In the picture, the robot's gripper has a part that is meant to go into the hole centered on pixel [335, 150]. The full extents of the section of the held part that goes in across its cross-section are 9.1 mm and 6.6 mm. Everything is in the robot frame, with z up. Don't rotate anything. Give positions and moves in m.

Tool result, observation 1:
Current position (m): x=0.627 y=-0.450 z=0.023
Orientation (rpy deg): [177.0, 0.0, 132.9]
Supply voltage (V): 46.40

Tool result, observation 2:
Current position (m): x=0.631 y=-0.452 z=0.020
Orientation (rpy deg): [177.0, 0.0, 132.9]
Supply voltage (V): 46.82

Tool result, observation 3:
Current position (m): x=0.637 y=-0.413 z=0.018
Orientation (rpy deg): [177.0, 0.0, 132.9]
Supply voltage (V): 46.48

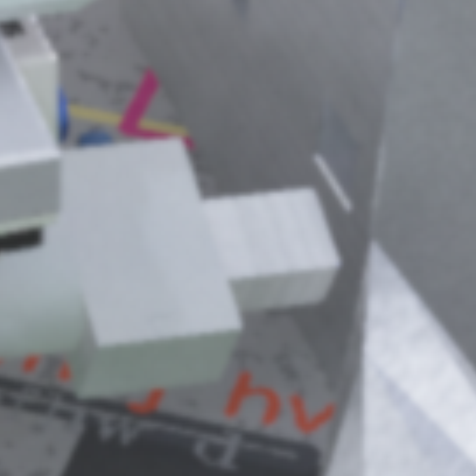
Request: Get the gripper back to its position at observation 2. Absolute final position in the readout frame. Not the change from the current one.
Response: x=0.631 y=-0.452 z=0.020

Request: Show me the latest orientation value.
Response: [177.0, 0.0, 132.9]
